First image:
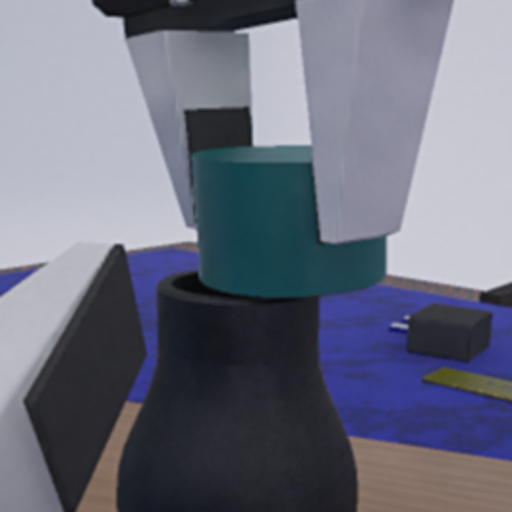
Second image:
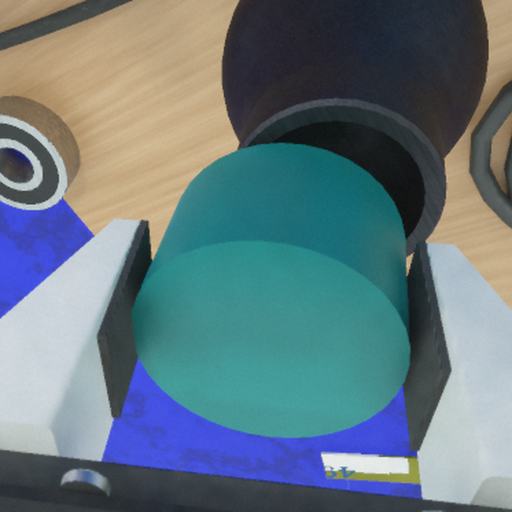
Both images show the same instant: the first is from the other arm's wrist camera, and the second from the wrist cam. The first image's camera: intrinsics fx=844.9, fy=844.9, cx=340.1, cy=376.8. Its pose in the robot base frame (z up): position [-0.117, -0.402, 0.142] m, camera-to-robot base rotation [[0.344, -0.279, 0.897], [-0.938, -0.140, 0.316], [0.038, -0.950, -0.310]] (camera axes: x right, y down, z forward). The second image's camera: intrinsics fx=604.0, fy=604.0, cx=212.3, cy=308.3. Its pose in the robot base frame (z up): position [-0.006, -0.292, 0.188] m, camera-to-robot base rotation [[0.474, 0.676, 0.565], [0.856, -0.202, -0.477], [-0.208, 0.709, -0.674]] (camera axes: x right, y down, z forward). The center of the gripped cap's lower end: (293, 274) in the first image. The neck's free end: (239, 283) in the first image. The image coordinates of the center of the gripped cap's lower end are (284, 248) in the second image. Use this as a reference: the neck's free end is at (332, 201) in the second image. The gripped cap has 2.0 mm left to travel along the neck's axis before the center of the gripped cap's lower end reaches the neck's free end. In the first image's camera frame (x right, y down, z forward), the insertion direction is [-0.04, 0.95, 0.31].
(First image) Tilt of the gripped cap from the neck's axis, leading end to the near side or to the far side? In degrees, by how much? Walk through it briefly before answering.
If it were straight, the gripped cap would be seen about 79° from end-on
It's seen about 77° from end-on
Its tail end leans 79 - 77 = 2° to the near side, so its leading end points to the far side
So: Far side, 2°
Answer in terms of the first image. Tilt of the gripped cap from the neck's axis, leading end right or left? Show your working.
Leading end at (293, 274)
20 mm back along its center line: (291, 182)
If it were straight, that would be at (295, 182)
The difference has a component of 4.6 px left
At about 4.68 px/mm, that's 4.6 / 4.68 = 1.0 mm
Its tail end leans asin(1.0 / 20) = 3° that way, so its leading end points right
So: Right
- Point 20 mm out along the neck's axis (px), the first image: (239, 190)
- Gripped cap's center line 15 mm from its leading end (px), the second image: (274, 303)
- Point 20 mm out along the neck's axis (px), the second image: (322, 282)
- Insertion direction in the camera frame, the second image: [0.21, -0.71, 0.67]
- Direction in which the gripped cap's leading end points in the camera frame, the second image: [0.20, -0.67, 0.71]
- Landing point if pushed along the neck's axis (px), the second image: (286, 240)
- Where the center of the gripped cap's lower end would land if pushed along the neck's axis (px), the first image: (293, 283)
